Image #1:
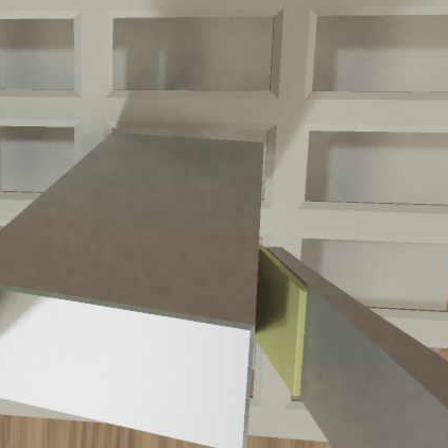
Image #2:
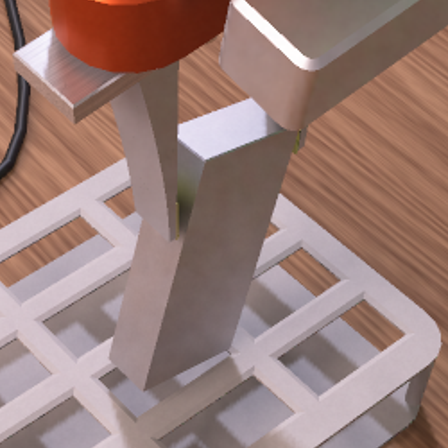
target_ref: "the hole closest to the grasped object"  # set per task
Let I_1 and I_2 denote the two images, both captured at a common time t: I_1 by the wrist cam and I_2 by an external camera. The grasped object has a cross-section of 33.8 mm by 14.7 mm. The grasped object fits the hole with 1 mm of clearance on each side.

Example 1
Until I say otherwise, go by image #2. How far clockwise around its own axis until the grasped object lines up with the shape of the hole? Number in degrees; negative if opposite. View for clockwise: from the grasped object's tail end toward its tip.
-0.4

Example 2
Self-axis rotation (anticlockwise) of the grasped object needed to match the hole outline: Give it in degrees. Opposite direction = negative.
0.4

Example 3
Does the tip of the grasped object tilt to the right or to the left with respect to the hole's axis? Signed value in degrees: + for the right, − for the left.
-6.3

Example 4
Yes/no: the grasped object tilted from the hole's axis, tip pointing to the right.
no

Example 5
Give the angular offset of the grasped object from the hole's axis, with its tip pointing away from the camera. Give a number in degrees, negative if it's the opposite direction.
-10.0

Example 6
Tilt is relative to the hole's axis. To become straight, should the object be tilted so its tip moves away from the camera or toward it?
It should be tilted so its tip moves away from the camera.

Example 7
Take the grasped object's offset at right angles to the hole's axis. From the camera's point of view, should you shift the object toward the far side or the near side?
The near side

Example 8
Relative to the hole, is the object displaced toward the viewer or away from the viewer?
Away from the viewer
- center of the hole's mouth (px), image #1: (187, 164)
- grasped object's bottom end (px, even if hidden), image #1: (184, 167)
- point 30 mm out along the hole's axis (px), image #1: (200, 201)
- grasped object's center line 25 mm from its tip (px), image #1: (166, 202)
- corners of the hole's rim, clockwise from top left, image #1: (111, 128), (268, 130), (264, 200), (111, 196)
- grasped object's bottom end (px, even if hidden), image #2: (169, 354)
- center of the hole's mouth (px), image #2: (165, 364)
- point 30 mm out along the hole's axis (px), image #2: (173, 297)
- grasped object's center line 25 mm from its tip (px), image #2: (188, 288)
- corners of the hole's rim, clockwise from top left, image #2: (98, 377), (192, 316), (232, 352), (137, 416)
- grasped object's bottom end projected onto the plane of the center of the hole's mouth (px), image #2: (168, 362)
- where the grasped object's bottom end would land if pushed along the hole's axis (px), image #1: (182, 164)

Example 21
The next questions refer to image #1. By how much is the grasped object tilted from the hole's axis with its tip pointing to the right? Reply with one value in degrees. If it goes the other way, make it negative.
11.6
